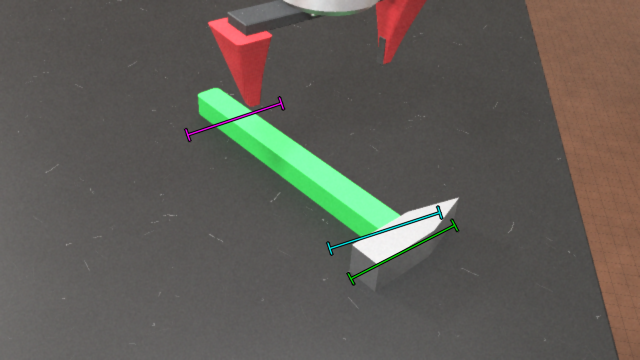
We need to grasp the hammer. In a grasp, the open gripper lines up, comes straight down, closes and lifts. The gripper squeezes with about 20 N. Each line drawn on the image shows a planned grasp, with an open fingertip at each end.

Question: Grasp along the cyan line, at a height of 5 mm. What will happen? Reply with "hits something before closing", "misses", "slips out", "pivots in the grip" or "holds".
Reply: holds
